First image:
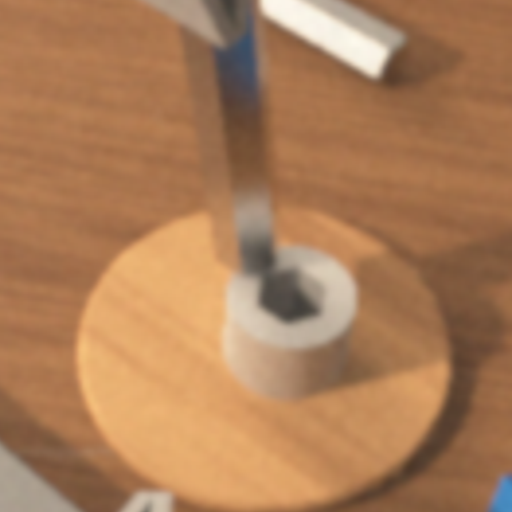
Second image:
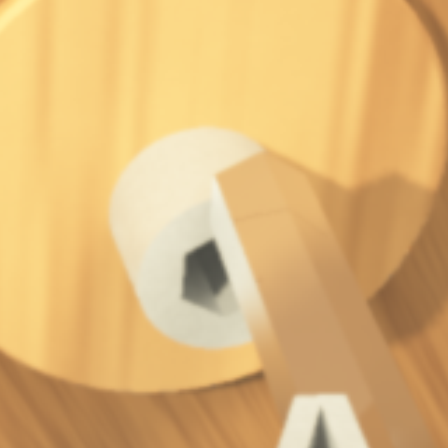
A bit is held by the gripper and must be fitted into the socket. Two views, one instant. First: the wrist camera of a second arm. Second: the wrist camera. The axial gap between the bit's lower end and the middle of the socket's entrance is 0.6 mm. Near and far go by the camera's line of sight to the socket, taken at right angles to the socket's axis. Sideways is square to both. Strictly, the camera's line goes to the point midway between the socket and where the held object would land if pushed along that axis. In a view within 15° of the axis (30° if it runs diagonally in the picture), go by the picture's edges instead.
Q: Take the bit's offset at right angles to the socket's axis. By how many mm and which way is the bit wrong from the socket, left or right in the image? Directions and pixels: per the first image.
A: 6 mm left
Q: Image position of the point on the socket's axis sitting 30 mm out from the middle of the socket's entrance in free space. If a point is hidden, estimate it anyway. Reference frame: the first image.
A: (309, 129)
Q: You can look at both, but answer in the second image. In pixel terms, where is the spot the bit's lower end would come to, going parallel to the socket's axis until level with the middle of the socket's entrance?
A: (253, 191)
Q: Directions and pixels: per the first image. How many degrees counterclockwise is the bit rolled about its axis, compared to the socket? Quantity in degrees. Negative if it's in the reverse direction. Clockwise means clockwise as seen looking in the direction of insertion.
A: -1.6
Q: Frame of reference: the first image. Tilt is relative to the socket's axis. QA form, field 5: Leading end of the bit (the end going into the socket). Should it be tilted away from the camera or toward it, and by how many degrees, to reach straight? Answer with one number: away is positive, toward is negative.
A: -2.3°
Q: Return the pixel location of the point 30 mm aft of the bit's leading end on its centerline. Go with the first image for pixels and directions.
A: (229, 89)
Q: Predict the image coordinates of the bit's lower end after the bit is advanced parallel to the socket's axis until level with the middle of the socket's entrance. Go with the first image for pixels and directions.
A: (248, 255)
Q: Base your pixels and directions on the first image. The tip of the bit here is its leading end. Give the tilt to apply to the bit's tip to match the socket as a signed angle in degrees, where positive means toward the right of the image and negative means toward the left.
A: -6.3°
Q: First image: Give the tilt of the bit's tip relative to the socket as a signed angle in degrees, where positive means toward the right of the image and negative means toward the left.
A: +6.3°
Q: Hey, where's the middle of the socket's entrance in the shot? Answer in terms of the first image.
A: (291, 295)
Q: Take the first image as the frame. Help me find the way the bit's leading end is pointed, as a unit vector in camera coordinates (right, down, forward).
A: [0.09, 0.53, 0.84]
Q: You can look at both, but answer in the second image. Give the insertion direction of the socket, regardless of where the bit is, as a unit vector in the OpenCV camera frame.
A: [-0.11, -0.53, 0.84]
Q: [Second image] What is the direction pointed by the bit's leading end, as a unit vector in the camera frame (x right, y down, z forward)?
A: [-0.01, -0.47, 0.88]
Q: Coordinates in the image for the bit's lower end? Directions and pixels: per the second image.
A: (255, 195)
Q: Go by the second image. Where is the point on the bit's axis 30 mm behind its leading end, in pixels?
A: (331, 376)
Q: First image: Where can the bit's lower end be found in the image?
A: (249, 252)
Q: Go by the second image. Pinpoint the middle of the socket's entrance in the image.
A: (228, 272)
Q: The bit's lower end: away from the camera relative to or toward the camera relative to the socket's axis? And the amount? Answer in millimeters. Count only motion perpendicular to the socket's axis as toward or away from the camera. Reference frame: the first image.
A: away, 6 mm
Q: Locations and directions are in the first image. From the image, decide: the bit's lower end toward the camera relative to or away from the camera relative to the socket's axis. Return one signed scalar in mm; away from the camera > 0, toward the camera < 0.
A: 6
